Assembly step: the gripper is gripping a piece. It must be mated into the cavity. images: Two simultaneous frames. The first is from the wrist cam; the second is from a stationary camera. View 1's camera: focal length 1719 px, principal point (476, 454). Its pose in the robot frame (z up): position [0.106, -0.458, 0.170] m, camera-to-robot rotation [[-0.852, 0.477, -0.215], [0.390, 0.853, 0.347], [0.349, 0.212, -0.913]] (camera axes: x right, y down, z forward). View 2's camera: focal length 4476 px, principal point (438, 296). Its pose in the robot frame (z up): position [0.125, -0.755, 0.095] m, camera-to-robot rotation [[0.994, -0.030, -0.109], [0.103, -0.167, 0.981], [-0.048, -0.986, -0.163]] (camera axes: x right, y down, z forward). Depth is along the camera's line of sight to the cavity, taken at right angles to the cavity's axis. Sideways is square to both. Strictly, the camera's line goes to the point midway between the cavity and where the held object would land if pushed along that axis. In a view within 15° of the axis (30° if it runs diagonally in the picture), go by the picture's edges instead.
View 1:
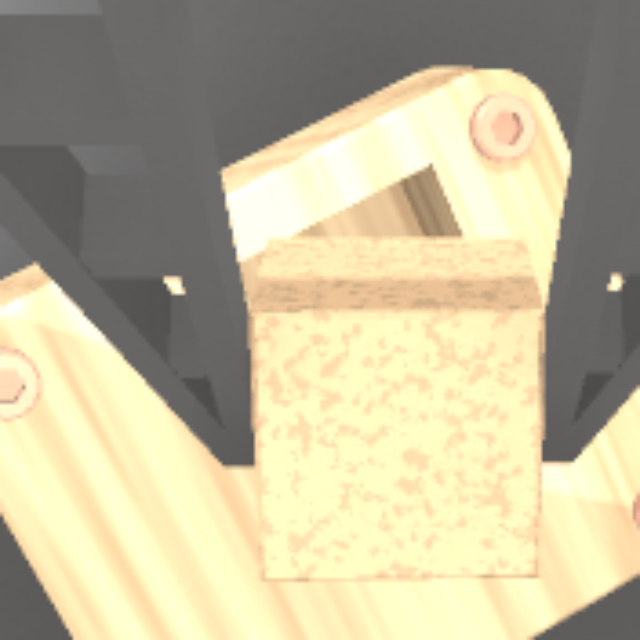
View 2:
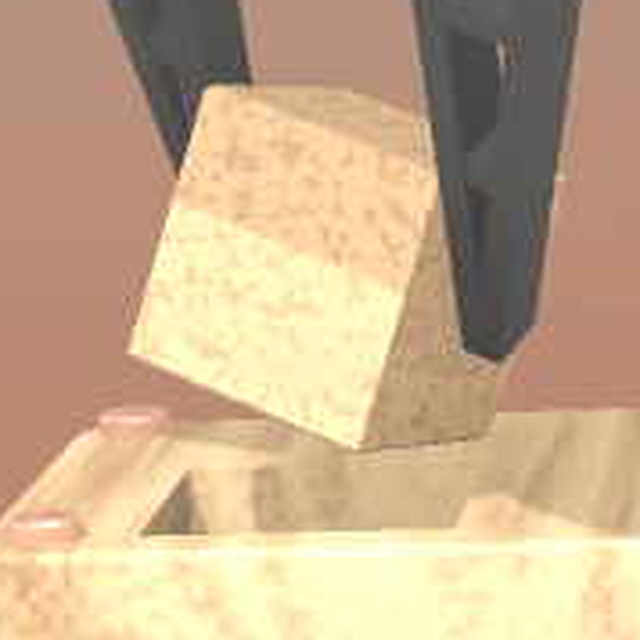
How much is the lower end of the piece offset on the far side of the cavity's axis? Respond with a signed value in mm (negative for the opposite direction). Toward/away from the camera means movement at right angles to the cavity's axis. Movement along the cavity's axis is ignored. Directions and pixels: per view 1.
0.0
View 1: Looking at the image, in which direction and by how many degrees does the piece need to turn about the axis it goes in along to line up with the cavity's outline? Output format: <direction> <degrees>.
counterclockwise 23.2
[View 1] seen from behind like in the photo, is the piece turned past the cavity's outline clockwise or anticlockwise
clockwise
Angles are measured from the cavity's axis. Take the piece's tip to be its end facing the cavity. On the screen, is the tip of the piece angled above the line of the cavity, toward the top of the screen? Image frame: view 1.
Yes
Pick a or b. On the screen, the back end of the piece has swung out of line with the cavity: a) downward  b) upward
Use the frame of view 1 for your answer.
a
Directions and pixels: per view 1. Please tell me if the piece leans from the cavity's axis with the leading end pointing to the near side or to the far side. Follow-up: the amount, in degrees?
11.4° to the far side
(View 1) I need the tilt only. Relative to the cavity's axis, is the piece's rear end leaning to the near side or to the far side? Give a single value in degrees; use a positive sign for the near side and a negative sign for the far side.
11.4
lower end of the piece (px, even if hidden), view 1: (398, 358)
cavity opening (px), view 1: (370, 346)
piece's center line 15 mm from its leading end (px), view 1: (398, 418)
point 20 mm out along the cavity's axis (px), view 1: (443, 385)
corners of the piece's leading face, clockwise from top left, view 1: (274, 242), (518, 241), (514, 466), (283, 469)
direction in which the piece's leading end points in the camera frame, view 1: [-0.05, -0.36, 0.93]
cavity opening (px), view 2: (316, 498)
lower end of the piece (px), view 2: (309, 399)
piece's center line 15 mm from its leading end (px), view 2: (364, 216)
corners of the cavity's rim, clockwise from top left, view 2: (187, 470), (485, 462), (455, 528), (137, 536)
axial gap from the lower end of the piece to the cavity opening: 7.8 mm
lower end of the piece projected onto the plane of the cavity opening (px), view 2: (314, 498)
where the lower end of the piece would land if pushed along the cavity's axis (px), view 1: (371, 344)
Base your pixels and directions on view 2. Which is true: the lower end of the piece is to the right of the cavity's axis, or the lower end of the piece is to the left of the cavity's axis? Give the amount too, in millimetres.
0.2 mm left
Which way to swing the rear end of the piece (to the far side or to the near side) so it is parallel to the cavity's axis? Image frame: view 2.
far side
